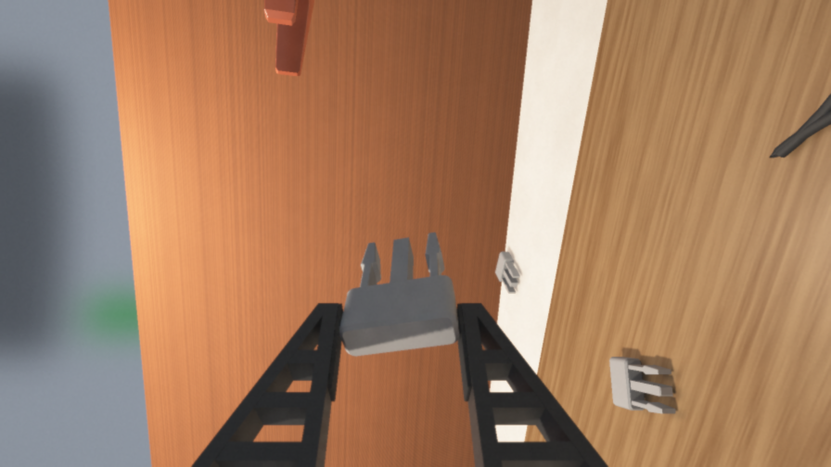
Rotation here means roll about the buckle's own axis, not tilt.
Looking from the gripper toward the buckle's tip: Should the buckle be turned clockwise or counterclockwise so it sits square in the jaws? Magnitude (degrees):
clockwise, 12 degrees

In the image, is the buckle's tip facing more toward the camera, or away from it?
away
